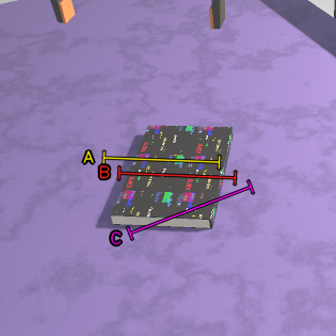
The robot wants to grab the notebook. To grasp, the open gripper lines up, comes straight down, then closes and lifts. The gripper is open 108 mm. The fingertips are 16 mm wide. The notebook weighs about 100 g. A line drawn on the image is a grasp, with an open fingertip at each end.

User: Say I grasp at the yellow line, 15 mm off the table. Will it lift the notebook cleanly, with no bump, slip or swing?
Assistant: No.
